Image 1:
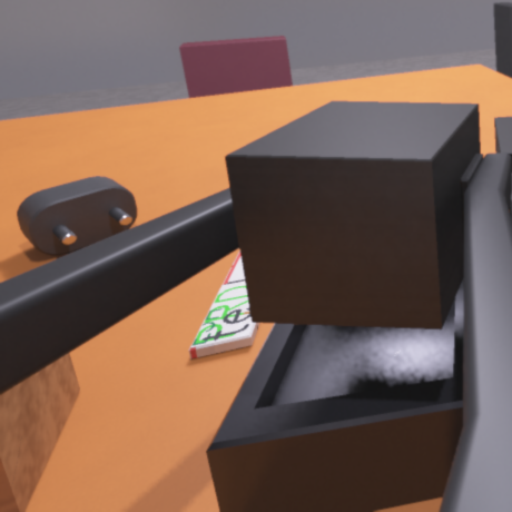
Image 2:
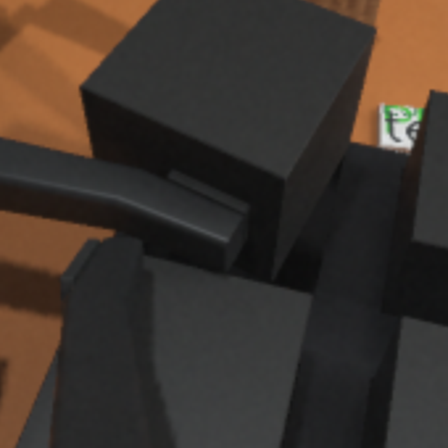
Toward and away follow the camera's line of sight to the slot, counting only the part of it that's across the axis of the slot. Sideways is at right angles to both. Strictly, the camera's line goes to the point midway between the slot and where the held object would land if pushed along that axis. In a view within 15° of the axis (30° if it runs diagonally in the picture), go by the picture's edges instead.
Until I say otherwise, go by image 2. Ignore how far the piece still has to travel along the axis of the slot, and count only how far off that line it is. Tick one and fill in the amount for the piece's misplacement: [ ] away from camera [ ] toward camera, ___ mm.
Toward camera, 4.7 mm
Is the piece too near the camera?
Yes
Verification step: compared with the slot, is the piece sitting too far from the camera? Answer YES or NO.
NO
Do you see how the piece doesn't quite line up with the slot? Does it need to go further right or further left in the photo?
It needs to go further right.
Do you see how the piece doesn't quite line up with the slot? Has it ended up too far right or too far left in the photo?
It's ended up too far left.
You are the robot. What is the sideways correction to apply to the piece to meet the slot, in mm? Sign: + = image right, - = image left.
+4.5 mm
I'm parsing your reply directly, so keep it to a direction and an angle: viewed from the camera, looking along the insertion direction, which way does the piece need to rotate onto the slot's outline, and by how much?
counterclockwise 14°
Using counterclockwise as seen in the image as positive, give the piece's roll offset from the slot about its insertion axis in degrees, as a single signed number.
-14
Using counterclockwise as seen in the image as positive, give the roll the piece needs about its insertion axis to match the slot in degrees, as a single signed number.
14
